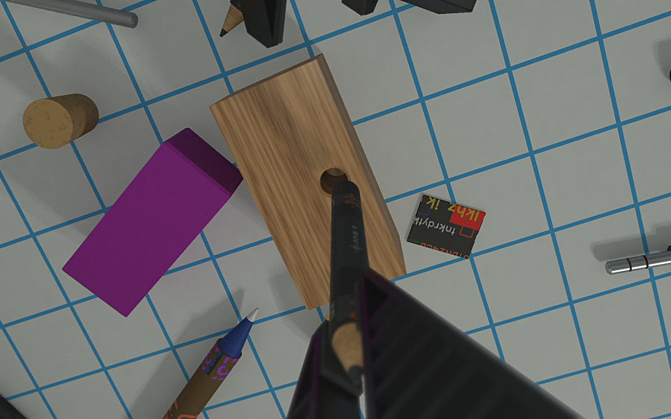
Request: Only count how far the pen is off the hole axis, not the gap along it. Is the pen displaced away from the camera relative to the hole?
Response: Yes
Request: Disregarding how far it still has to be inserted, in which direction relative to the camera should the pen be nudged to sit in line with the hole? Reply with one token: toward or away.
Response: toward
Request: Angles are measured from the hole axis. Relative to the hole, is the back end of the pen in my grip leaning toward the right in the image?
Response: Yes
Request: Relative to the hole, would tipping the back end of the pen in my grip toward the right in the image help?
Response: No
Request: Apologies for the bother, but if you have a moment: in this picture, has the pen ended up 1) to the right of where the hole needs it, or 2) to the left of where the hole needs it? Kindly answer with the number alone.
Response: 1
